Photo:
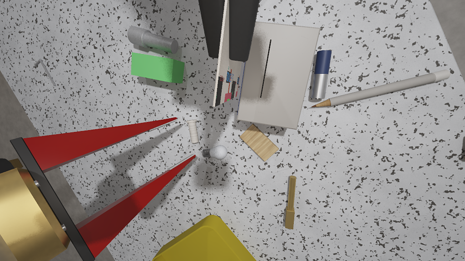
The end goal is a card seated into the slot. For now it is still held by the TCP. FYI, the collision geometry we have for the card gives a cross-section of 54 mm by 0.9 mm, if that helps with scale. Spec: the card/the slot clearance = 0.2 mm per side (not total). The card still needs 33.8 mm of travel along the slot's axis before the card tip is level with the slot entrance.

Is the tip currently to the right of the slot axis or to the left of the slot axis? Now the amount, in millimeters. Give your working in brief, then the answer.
Tip at (241, 62), slot at (265, 69)
Gap along the axis ≈ 33.8 mm
Pushed straight in, it lands at (244, 67)
Its miss has a component of 21.6 px to the left
Scale that way ≈ 1.03 px/mm
Offset = 21.6 / 1.03 = 21.0 mm
Final answer: left, 21.0 mm
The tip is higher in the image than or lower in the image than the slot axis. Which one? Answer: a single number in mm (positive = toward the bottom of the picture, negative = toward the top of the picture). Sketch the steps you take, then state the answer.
Tip at (241, 62), slot at (265, 69)
Gap along the axis ≈ 33.8 mm
Pushed straight in, it lands at (244, 67)
Its miss has a component of 2.6 px toward the top of the picture
Scale that way ≈ 1.07 px/mm
Offset = 2.6 / 1.07 = 2.4 mm
Final answer: -2.4
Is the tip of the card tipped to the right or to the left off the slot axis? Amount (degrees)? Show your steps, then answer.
Tip at (241, 62)
50 mm back along its center line: (234, 50)
If it were straight, that would be at (233, 50)
The difference has a component of 0.5 px to the right
At about 1.83 px/mm, that's 0.5 / 1.83 = 0.3 mm
Its rear end leans asin(0.3 / 50) = 0° that way
Final answer: 0°
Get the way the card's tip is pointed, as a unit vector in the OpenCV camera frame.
[0.14, -0.23, 0.96]
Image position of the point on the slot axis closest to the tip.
(267, 65)
